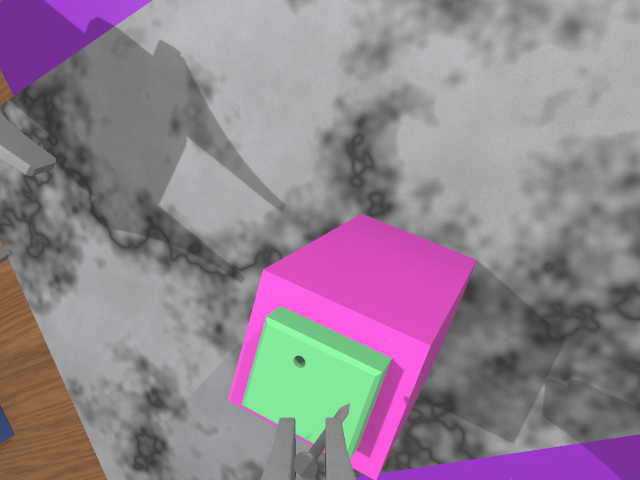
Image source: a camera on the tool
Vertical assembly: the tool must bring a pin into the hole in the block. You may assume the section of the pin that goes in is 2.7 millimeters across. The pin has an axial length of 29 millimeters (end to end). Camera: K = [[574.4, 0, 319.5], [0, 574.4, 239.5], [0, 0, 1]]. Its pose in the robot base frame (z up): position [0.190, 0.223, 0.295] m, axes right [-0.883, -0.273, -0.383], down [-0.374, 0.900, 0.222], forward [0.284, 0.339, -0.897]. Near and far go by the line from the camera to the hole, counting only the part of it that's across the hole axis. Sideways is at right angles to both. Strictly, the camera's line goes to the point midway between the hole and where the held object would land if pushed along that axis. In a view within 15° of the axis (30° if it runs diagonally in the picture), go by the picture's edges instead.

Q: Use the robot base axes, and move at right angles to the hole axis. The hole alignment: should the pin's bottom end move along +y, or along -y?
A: +y
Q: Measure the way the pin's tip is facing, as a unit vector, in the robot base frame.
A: [0.00, 0.00, -1.00]
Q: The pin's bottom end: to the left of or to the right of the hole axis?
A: Right
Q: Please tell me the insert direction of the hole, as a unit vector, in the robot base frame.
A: [0.00, 0.00, -1.00]
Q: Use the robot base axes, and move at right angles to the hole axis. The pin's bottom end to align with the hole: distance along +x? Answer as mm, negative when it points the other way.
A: 20.0
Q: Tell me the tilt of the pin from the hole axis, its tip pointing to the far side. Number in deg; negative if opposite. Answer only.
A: 0
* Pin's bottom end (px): (349, 404)
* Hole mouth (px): (299, 361)
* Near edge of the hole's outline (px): (302, 357)
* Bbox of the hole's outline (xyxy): [293, 355, 305, 367]
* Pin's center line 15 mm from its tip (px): (328, 433)
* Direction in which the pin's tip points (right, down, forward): [0.38, -0.22, 0.90]
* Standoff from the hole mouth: 12.2 mm
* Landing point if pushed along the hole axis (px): (363, 383)
